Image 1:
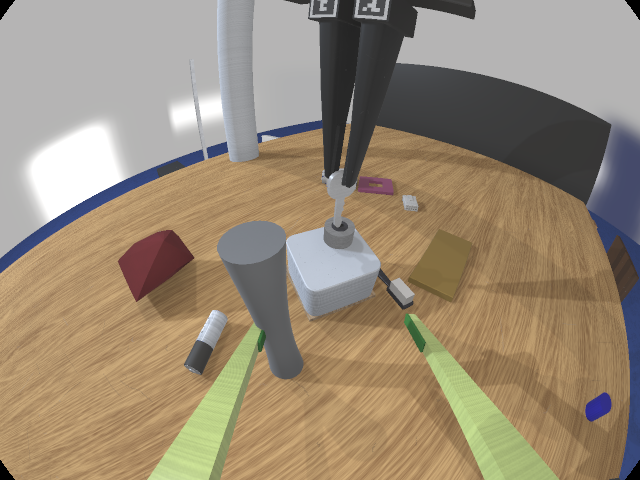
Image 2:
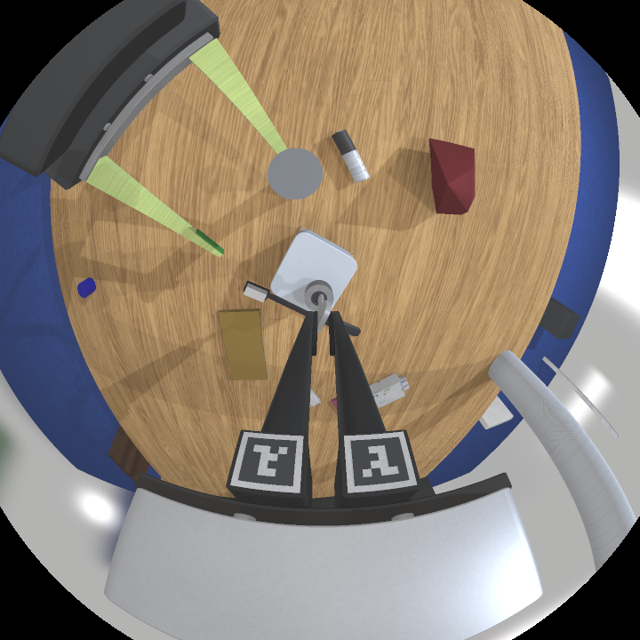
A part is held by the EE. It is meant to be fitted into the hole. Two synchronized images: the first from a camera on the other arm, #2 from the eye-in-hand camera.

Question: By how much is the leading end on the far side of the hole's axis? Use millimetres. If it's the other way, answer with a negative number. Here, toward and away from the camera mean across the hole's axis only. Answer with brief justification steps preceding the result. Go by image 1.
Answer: Image 1: leading end at x=337, y=226, hole at x=339, y=225
Image 2: leading end at x=320, y=296, hole at x=319, y=298
Let g be the gap along the axis, d the offset away from image 1's camera, and s the offset to the right in image 1
s ≈ -1.6 mm
In image 1 it looks -0.6 mm out along the axis: 0.76 g + 0.65 d = -0.6
In image 2 it looks -1.5 mm out along the axis: 0.35 g + 0.83 d + 0.43 s = -1.5
Solving: g = 0.1 mm, d = -1.0 mm
Final answer: -1.0
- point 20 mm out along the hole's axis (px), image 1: x=342, y=204
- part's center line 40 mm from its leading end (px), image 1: x=342, y=179
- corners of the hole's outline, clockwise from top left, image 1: x=334, y=225, x=343, y=223, x=344, y=226, x=336, y=228
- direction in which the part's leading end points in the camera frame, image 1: [-0.04, 0.71, 0.70]
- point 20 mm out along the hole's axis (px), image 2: x=319, y=308
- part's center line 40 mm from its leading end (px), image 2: x=321, y=319
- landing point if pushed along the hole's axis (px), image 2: x=320, y=296
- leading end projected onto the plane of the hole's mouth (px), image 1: x=337, y=226
